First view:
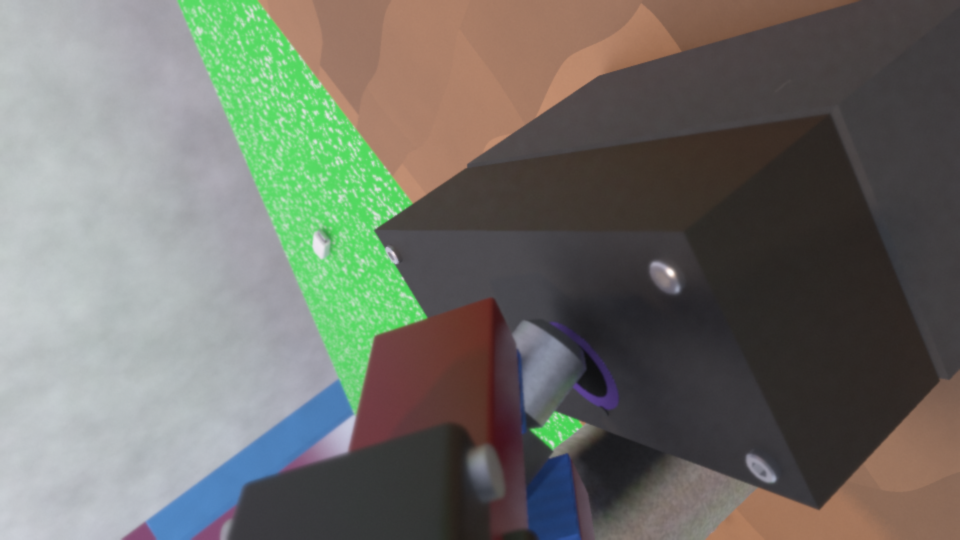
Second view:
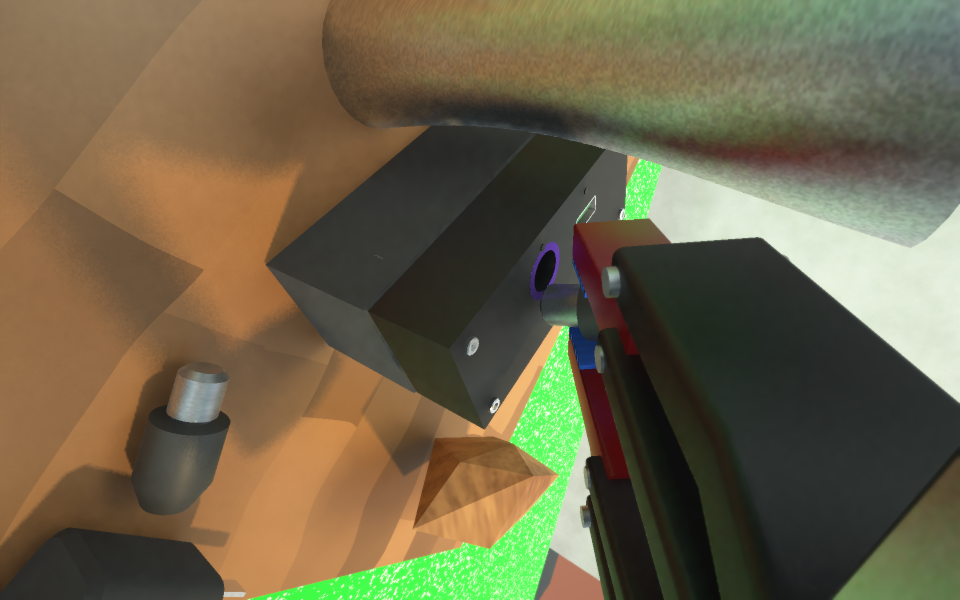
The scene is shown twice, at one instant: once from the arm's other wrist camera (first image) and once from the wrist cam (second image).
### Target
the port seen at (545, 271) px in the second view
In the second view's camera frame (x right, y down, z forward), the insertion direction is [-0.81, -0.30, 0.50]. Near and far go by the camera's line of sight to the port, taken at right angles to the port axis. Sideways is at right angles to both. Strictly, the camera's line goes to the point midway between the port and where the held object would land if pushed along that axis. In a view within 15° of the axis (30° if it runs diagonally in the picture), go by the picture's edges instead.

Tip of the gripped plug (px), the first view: [560, 336]
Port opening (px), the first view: [579, 365]
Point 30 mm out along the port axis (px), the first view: [429, 490]
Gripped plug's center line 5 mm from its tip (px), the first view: [540, 363]
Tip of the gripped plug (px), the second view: [547, 304]
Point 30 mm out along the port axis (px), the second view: [654, 304]
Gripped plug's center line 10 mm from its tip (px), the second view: [579, 305]
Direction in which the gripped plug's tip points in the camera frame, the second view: [-0.76, -0.04, 0.65]
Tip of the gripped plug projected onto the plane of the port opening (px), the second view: [540, 301]
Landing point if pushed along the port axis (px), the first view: [572, 326]
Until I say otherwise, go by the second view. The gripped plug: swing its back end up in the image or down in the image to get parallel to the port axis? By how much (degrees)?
Down, 14.4°
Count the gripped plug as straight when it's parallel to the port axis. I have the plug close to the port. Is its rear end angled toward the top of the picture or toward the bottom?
Top
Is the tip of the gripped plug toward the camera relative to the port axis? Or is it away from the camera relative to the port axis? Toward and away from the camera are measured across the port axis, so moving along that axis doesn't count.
Away
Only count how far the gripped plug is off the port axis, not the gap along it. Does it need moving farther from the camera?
No.
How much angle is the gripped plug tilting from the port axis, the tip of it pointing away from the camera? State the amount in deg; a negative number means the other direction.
10.7
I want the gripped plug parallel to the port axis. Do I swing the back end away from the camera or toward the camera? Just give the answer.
Away
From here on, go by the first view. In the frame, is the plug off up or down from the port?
up
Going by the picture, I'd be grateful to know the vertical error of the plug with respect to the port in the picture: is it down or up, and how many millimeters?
Up, 5.2 mm
